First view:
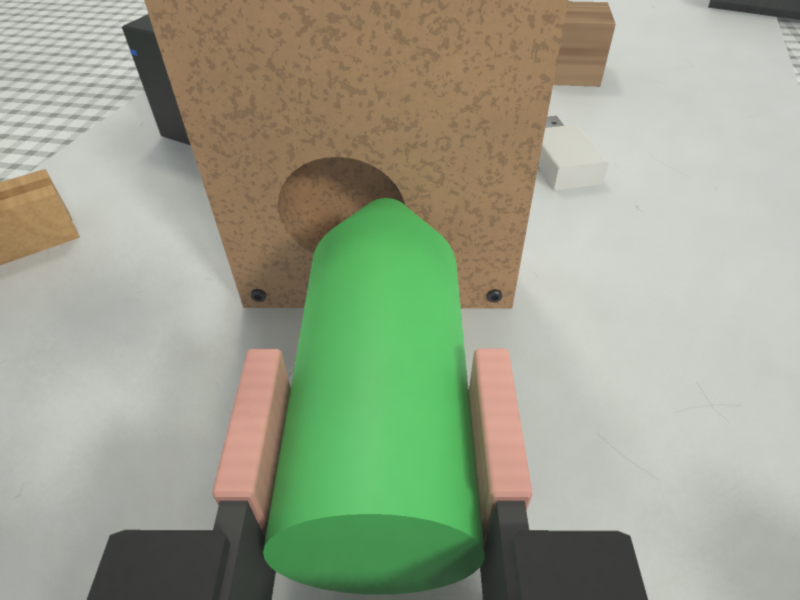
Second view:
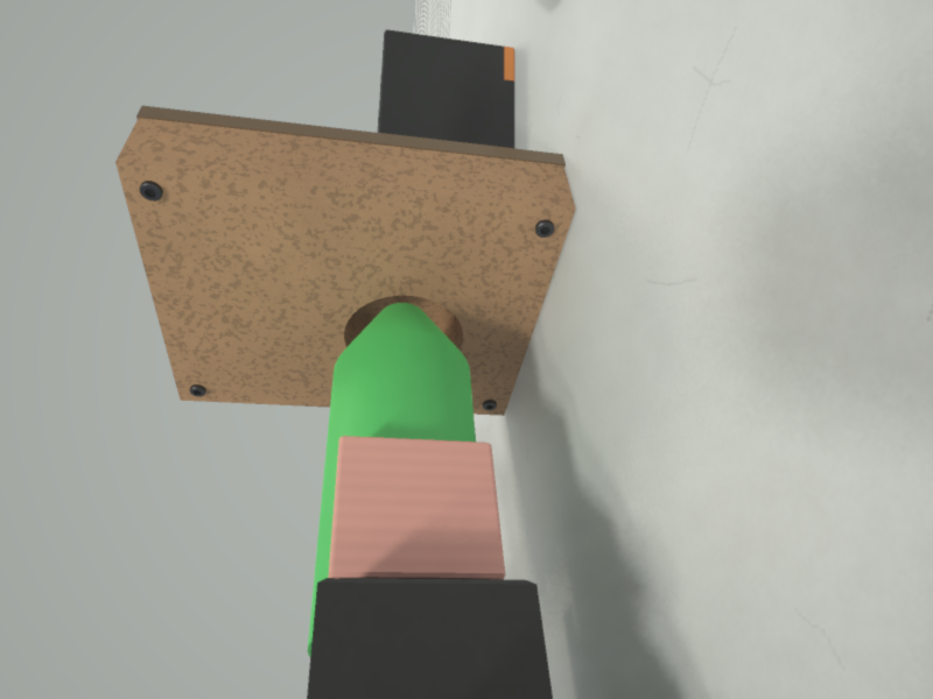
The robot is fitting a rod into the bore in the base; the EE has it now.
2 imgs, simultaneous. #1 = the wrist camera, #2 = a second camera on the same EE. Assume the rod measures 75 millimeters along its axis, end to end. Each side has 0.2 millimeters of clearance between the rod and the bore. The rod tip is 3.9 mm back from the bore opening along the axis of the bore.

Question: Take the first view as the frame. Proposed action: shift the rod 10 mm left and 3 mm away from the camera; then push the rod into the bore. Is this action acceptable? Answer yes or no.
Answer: Yes. It's already straight, so go ahead.
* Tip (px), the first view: [386, 218]
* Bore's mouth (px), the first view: [342, 213]
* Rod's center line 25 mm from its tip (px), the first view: [383, 296]
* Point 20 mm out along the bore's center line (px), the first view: [333, 270]
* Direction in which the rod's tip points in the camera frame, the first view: [0.00, -0.73, 0.69]
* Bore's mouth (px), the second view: [404, 338]
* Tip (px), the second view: [402, 320]
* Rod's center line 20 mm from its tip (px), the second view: [402, 384]
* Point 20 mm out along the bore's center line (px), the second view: [403, 401]
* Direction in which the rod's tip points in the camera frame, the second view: [-0.07, -0.74, 0.67]
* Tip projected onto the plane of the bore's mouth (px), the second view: [402, 308]
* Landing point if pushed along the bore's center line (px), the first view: [386, 208]
